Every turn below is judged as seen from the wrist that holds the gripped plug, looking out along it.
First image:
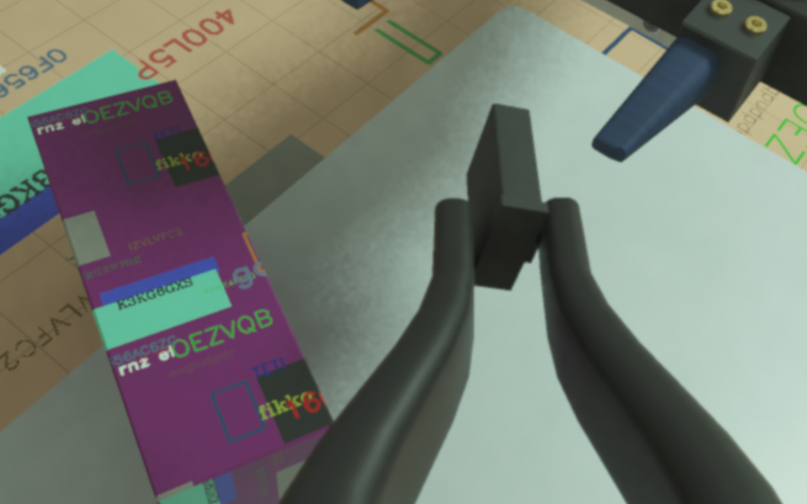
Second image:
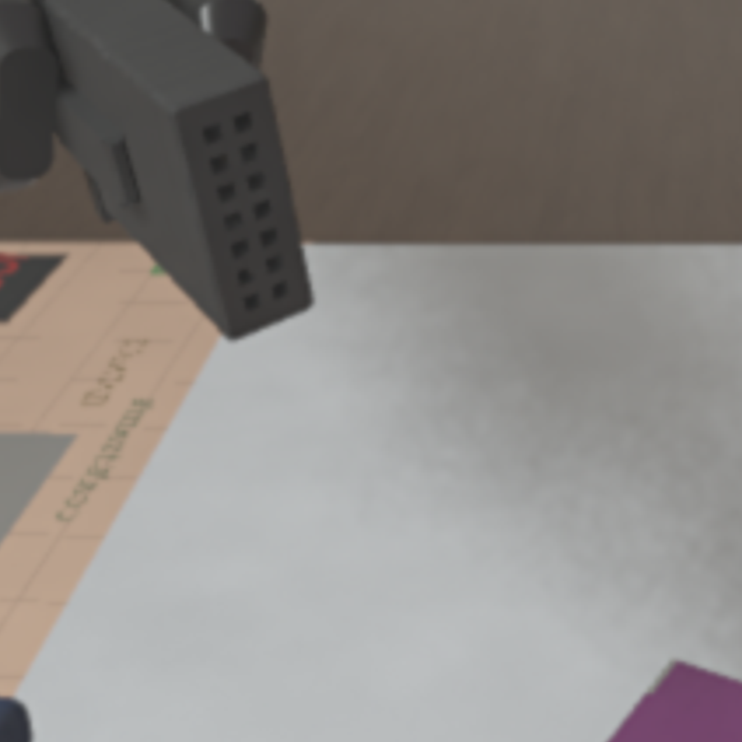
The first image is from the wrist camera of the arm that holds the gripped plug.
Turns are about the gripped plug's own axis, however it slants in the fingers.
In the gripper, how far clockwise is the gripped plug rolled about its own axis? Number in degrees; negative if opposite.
16
